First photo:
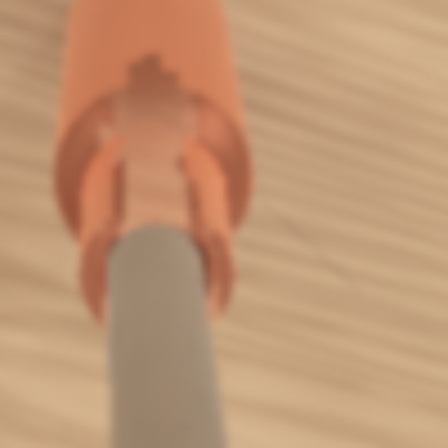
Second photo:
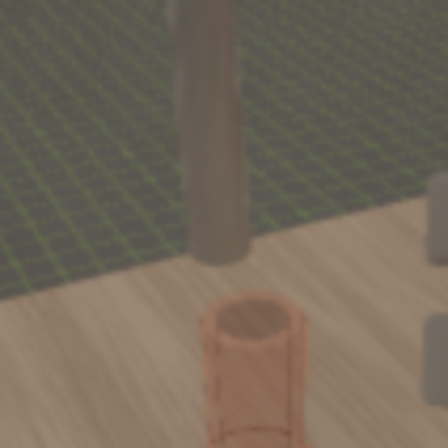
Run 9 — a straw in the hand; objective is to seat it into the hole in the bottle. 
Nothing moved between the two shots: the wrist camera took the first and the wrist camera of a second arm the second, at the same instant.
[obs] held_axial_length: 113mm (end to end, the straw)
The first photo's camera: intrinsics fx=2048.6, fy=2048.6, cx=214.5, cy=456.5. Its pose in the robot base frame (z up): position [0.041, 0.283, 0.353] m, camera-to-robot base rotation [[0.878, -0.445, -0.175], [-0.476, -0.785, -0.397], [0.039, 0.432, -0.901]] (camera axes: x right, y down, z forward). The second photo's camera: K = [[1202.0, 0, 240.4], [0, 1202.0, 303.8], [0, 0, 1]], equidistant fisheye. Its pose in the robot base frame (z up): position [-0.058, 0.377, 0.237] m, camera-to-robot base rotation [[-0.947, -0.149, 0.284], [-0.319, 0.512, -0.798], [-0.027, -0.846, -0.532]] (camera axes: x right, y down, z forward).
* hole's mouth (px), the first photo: (157, 276)
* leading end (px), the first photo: (154, 269)
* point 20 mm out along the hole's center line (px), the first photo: (159, 339)
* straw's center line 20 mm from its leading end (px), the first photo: (159, 329)
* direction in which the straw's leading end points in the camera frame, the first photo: [-0.05, -0.39, 0.92]
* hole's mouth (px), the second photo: (253, 318)
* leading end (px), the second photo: (220, 250)
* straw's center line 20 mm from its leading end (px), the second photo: (211, 142)
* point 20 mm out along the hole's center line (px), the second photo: (250, 220)
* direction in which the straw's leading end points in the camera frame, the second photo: [0.07, 0.83, 0.55]
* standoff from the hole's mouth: 17.3 mm
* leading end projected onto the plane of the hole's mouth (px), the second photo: (224, 335)
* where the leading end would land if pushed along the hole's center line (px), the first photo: (152, 218)
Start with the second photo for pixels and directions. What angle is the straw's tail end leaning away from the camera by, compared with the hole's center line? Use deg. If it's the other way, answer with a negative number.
-1
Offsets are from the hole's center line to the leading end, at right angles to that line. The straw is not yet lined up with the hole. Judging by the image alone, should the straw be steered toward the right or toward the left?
Toward the right
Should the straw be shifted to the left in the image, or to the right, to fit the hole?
It should be shifted to the right.
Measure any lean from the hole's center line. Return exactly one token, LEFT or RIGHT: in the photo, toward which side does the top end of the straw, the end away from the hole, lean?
LEFT
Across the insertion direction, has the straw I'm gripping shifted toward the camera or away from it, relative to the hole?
It has shifted toward the camera.
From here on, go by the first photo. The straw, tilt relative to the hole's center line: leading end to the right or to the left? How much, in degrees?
1° left
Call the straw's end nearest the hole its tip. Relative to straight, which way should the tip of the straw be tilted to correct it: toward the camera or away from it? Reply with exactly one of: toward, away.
toward
